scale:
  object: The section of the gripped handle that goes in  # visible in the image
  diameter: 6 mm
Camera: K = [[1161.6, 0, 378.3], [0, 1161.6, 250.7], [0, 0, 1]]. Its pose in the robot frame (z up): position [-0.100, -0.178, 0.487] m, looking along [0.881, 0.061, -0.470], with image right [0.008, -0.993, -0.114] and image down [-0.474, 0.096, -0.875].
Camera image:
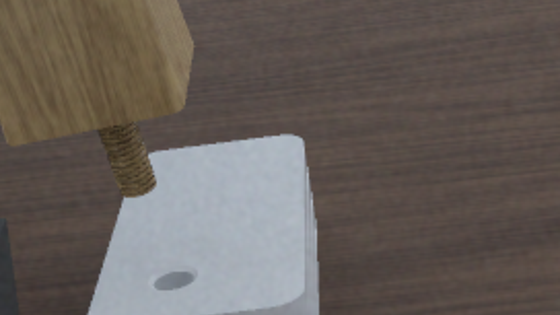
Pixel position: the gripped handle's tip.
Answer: [138, 188]
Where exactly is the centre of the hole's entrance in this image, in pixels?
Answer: [173, 277]
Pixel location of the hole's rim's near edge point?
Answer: [175, 287]
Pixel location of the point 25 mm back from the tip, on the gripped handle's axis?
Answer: [87, 38]
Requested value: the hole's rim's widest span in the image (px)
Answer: 42 px
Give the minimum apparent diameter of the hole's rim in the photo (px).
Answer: 19 px
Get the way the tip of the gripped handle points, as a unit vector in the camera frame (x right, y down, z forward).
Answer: [0.18, 0.82, 0.54]
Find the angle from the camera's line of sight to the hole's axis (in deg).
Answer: 62°
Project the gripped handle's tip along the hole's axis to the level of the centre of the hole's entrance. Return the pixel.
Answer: [158, 271]
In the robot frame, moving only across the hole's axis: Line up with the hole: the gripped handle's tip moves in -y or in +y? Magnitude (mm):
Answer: -y, 2.9 mm
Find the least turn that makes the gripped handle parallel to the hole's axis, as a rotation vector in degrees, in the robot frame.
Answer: [4, 5, 0]
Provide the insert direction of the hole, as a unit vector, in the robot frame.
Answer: [0.00, 0.00, -1.00]
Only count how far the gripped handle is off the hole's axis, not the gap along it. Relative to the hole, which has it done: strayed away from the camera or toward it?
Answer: away
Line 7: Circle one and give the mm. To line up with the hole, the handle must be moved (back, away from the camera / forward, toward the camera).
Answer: Forward, toward the camera, 3.3 mm
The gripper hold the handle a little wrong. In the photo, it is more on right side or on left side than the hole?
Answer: Left side
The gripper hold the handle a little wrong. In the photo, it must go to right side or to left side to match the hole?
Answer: Right side
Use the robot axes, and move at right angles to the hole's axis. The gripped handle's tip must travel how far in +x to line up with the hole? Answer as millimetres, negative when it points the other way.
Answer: -2.6
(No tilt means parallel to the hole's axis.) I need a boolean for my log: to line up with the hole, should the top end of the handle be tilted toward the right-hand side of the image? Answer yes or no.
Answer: yes
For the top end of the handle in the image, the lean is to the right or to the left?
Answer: left
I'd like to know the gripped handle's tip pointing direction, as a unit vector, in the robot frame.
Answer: [0.08, -0.07, -0.99]
